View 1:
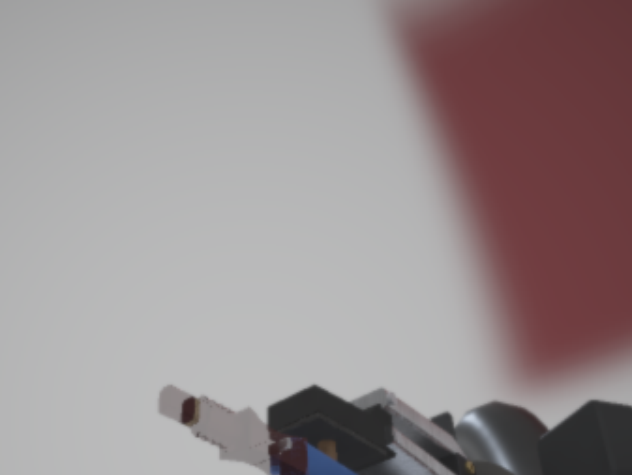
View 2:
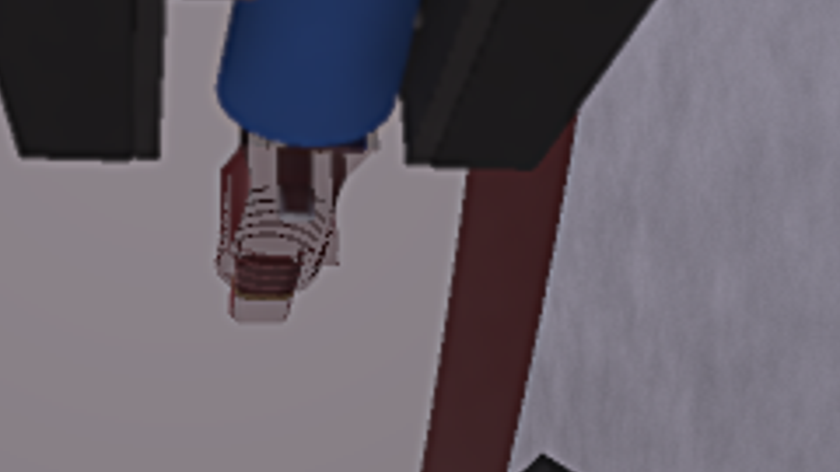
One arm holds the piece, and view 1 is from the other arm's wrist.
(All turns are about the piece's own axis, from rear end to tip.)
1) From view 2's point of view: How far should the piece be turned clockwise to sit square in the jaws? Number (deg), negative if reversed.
0
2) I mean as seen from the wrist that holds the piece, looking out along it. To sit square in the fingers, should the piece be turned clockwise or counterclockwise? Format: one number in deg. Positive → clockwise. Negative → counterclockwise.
0
